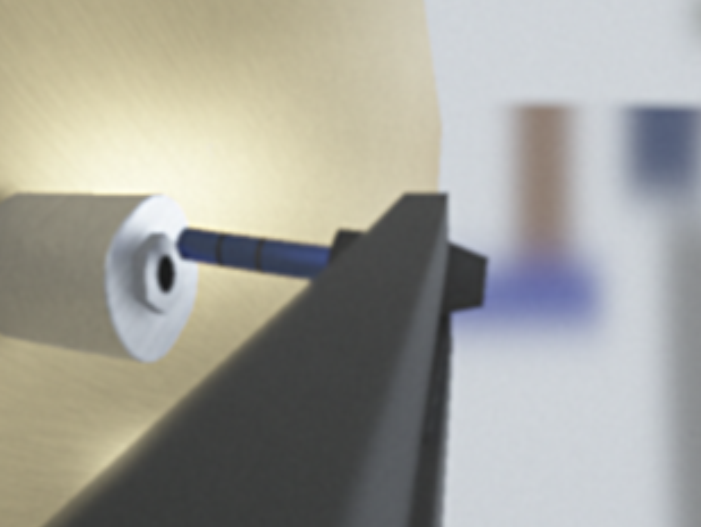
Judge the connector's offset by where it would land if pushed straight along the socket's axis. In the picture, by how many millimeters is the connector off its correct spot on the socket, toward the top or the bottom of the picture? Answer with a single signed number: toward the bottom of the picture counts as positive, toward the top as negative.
-5.7 mm
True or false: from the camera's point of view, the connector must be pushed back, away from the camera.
False
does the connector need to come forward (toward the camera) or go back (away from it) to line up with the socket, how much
forward, 1.7 mm
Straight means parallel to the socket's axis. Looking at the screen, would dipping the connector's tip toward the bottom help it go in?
Yes
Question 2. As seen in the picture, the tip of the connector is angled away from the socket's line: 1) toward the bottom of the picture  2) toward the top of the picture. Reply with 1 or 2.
2
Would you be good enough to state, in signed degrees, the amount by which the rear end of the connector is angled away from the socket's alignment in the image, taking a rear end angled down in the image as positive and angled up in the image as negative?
+5.3°
